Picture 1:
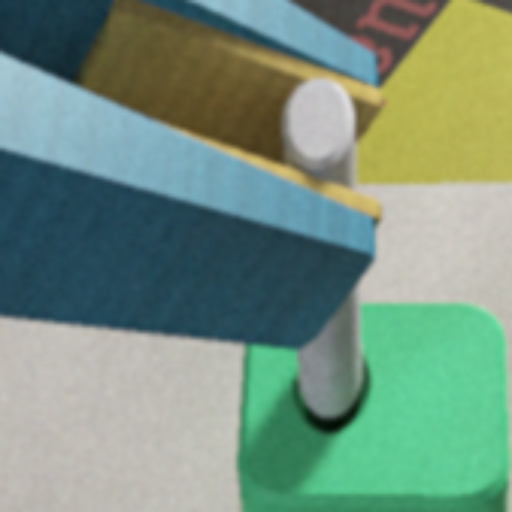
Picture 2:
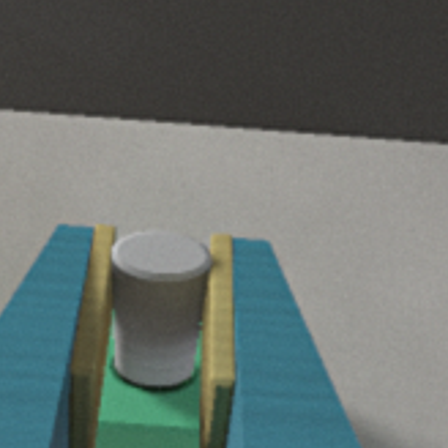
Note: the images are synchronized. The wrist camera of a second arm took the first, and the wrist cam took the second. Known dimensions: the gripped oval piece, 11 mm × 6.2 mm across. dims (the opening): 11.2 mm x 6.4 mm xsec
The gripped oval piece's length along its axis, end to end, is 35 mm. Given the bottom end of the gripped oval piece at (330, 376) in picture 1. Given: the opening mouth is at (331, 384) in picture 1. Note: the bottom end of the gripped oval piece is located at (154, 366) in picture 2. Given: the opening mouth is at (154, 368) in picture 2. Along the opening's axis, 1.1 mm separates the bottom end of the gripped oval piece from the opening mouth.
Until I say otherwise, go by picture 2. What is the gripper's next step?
It's lined up and straight, so guide it straight in.
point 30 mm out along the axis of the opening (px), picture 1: (322, 167)
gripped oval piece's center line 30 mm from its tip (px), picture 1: (319, 156)
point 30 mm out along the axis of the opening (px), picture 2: (161, 274)
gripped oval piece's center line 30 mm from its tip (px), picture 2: (160, 271)
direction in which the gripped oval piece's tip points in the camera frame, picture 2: [-0.04, 0.46, 0.88]
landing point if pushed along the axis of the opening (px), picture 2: (154, 368)
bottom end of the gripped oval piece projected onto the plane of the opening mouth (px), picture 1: (330, 383)
